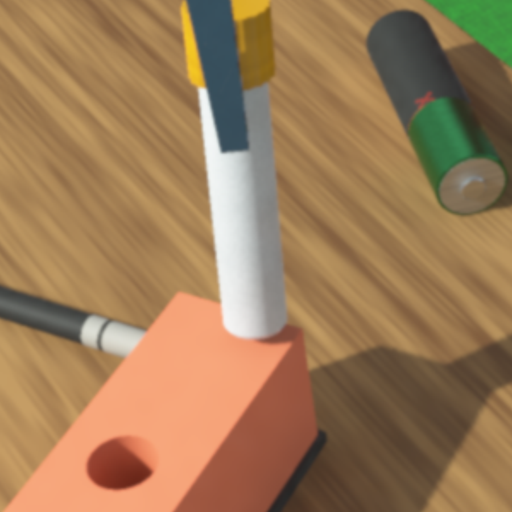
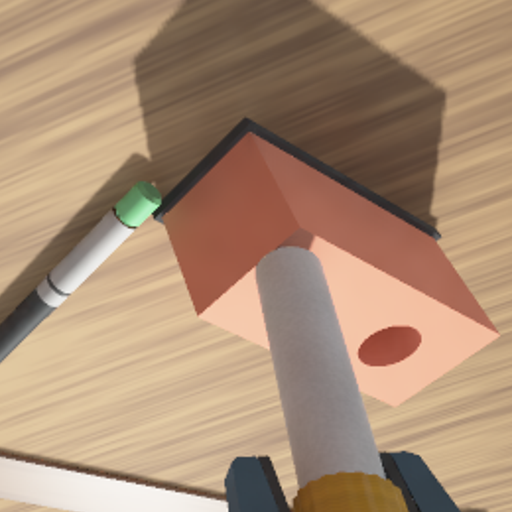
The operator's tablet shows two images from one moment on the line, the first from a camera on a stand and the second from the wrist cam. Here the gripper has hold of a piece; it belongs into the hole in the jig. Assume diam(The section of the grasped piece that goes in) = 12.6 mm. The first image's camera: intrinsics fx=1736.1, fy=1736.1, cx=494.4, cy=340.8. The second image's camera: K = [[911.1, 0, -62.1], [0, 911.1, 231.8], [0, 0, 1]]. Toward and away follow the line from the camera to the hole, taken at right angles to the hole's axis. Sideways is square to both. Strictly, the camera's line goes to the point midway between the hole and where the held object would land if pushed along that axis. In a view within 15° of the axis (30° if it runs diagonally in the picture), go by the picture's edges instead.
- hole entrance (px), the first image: (122, 462)
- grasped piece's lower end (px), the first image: (256, 323)
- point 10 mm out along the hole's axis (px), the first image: (113, 426)
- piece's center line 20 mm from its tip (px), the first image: (247, 237)
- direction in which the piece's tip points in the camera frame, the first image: [0.00, 0.83, 0.56]
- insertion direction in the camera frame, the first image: [0.02, 0.71, 0.71]
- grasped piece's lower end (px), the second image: (287, 268)
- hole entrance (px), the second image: (389, 346)
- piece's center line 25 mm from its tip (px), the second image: (310, 361)
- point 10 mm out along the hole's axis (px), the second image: (409, 382)
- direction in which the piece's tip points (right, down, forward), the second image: [0.13, -0.62, 0.78]
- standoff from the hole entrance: 0.0021 m
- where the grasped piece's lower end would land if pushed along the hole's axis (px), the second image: (283, 261)
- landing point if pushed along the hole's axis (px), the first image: (257, 331)

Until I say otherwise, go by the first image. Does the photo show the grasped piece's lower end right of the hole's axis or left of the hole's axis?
right

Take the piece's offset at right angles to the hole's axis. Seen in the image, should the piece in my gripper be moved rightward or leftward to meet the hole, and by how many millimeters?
Leftward, 30.3 mm

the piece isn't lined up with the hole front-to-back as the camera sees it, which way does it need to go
forward, toward the camera

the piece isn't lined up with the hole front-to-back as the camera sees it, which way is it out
back, away from the camera

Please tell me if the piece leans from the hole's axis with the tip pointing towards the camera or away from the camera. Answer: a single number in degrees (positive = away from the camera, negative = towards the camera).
-10

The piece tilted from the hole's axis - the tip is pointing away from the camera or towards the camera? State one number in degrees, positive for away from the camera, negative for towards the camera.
-10

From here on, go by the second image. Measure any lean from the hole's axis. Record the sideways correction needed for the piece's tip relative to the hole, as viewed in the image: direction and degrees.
Left, 7°
